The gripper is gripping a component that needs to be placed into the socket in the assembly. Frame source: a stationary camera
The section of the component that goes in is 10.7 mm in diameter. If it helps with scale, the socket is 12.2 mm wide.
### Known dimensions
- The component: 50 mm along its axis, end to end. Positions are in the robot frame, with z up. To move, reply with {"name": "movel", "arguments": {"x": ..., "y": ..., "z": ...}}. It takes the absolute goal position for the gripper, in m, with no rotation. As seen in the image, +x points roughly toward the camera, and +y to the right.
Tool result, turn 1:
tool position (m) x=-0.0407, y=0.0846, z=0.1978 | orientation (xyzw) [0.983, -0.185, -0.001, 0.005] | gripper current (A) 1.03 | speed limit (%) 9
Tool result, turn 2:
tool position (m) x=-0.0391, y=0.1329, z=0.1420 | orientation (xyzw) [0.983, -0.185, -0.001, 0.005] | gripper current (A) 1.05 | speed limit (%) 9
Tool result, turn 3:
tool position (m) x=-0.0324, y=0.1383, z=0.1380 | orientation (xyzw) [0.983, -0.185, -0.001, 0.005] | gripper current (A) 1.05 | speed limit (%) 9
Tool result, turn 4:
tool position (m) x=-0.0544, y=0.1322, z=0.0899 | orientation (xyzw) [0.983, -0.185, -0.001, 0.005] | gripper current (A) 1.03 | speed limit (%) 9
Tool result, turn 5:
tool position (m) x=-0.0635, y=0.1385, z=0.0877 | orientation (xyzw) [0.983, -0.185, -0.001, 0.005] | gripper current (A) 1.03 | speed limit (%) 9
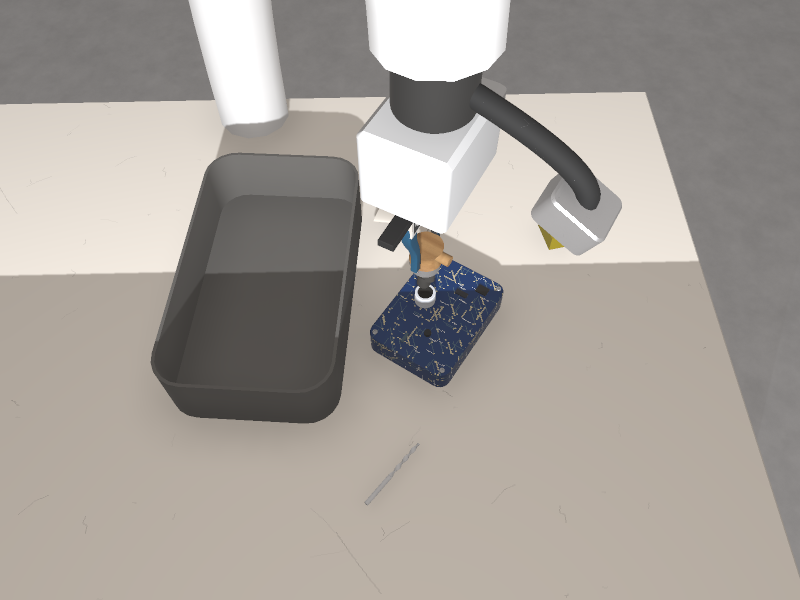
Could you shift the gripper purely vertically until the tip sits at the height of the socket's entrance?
{"name": "movel", "arguments": {"x": -0.0635, "y": 0.1385, "z": 0.0761}}
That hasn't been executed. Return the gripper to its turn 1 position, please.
{"name": "movel", "arguments": {"x": -0.0407, "y": 0.0846, "z": 0.1978}}
